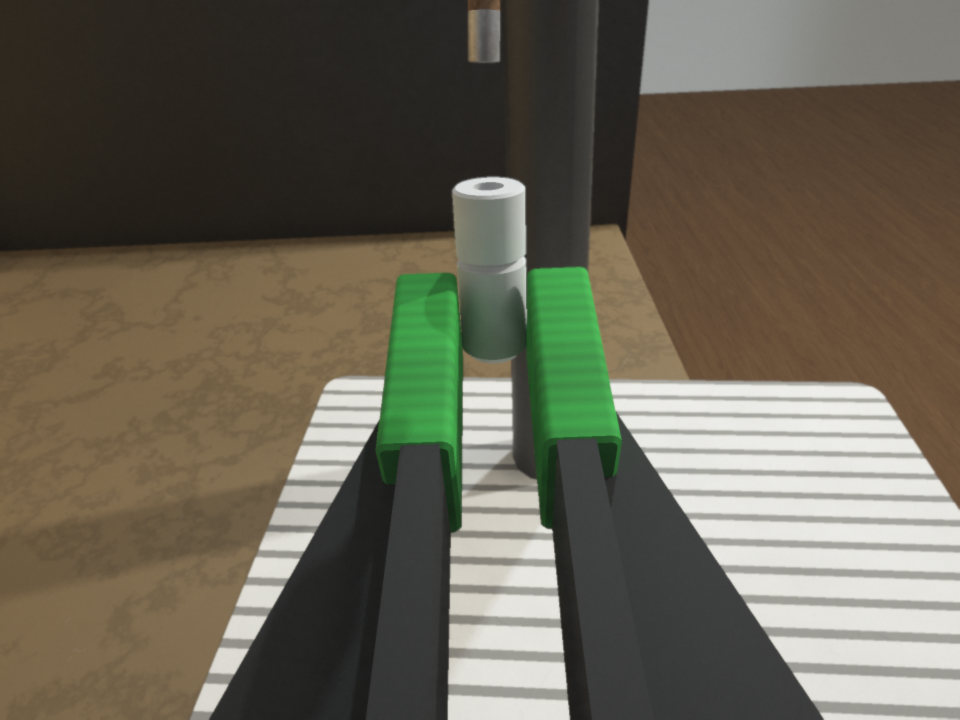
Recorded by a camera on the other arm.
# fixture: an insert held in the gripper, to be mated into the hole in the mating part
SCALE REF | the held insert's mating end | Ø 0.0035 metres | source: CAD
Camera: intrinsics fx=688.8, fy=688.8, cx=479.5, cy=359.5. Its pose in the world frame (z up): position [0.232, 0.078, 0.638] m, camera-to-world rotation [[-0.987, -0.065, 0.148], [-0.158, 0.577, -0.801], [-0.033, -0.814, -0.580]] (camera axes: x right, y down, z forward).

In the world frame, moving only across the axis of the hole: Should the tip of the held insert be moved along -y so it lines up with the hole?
yes
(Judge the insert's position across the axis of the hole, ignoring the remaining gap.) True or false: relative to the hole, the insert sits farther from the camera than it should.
False
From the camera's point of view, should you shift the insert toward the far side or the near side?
The far side
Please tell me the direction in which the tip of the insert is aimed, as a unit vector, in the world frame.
[-0.01, 0.24, -0.97]
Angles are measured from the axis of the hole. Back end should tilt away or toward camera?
toward
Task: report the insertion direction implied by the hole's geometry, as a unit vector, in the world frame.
[-0.03, 0.11, -0.99]
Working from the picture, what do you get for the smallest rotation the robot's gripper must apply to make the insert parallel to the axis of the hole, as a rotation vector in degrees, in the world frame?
[-8, 1, 0]
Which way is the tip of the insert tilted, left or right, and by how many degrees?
Left, 2 degrees
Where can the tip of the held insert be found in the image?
(484, 61)
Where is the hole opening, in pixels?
(488, 186)
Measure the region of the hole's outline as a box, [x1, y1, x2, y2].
[472, 182, 504, 190]
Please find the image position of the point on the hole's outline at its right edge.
(504, 185)
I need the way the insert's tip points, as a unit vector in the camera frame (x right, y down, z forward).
[0.00, 0.93, 0.37]
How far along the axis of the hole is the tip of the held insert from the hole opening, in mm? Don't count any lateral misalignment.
14.8 mm
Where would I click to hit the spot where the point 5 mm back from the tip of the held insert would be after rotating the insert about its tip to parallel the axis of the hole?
(482, 12)
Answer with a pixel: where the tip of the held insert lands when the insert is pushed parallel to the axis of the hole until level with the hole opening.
(489, 191)
